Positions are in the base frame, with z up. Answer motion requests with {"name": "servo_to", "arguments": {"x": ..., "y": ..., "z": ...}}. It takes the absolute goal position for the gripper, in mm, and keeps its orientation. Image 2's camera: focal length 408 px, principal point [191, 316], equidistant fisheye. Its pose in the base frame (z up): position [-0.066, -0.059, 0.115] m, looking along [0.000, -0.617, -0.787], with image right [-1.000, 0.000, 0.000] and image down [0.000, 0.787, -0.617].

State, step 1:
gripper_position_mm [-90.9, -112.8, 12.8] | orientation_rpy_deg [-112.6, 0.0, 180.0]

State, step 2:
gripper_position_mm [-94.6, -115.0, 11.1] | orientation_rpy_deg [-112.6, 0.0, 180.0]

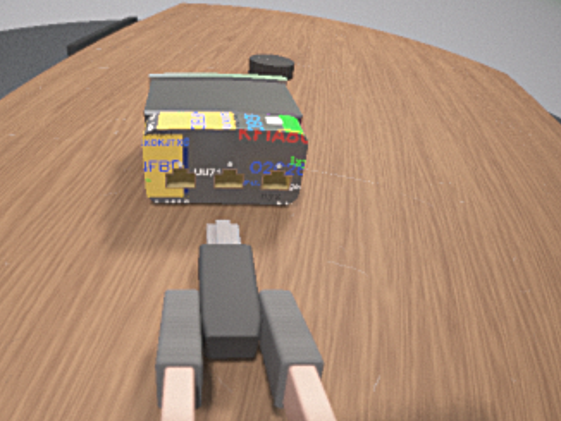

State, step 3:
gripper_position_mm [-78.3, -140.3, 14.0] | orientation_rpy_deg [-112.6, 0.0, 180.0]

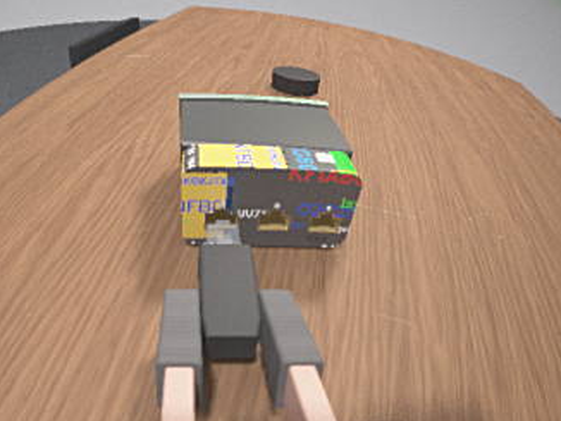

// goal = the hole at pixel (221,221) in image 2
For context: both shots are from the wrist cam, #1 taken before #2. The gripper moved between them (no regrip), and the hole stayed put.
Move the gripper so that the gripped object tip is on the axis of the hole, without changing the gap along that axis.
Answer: {"name": "servo_to", "arguments": {"x": -78.3, "y": -140.3, "z": 14.0}}
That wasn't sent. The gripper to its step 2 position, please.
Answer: {"name": "servo_to", "arguments": {"x": -94.6, "y": -115.0, "z": 11.1}}
